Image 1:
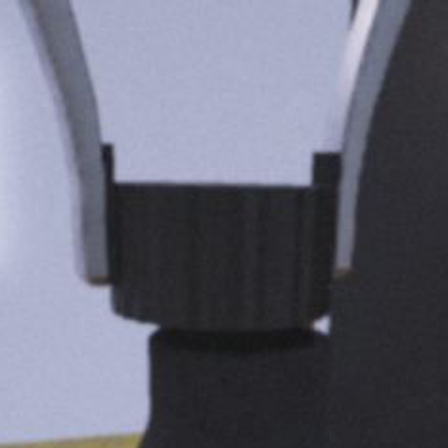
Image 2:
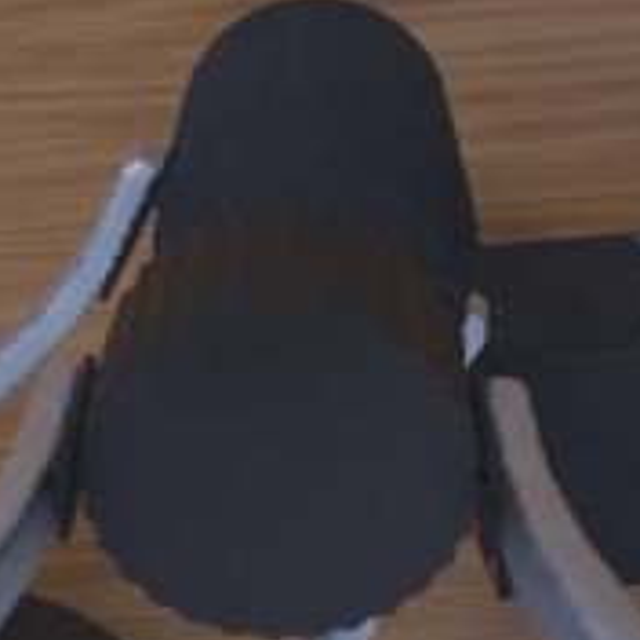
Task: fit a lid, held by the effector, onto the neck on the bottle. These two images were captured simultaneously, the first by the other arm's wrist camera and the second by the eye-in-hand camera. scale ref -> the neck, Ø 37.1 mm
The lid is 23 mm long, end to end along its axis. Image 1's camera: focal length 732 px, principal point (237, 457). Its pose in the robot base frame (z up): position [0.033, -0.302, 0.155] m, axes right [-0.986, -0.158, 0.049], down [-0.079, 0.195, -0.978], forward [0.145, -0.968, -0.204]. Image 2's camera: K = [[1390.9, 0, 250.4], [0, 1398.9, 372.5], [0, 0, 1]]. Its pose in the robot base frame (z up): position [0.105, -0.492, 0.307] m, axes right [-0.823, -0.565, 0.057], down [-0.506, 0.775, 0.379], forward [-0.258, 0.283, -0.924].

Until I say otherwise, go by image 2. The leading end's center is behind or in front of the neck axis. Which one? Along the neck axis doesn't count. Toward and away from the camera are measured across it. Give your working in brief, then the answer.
Image 2: leading end at (282, 372), neck at (314, 362)
Image 1: leading end at (220, 309), neck at (240, 334)
Let g be the gap along the axis, d the offset away from image 2's camera, and s the offset to the right in image 2
s ≈ -3.9 mm
In image 2 it looks 1.2 mm out along the axis: 0.5 g + 0.87 d + 0.02 s = 1.2
In image 1 it looks 4.9 mm out along the axis: 0.98 g - 0.18 d + 0.09 s = 4.9
Solving: g = 5.1 mm, d = -1.5 mm
Answer: in front
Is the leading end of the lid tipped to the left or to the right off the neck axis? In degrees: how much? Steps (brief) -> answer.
Leading end at (282, 372)
20 mm back along its center line: (278, 466)
If it were straight, that would be at (278, 466)
The difference has a component of 0.0 px to the left
At about 9.35 px/mm, that's 0.0 / 9.35 = 0.0 mm
Its back end leans asin(0.0 / 20) = 0° that way
Answer: 0°
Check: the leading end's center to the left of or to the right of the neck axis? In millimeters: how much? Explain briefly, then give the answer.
Leading end at (282, 372), neck at (314, 362)
Gap along the axis ≈ 5.1 mm
Pushed straight on, it lands at (283, 351)
Its miss has a component of 31.7 px to the left
Scale that way ≈ 8.15 px/mm
Offset = 31.7 / 8.15 = 3.9 mm
Answer: left, 3.9 mm
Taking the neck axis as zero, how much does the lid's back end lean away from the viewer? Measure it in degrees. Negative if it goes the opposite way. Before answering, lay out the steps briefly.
Leading end at (282, 372)
20 mm back along its center line: (278, 466)
If it were straight, that would be at (278, 466)
The difference has a component of 0.0 px away from the viewer
At about 7.81 px/mm, that's 0.0 / 7.81 = 0.0 mm
Its back end leans asin(0.0 / 20) = 0° that way
Answer: 0
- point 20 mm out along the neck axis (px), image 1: (243, 230)
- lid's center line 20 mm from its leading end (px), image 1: (221, 202)
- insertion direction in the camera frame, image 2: [0.04, -0.50, 0.86]
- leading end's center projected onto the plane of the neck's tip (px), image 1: (220, 334)
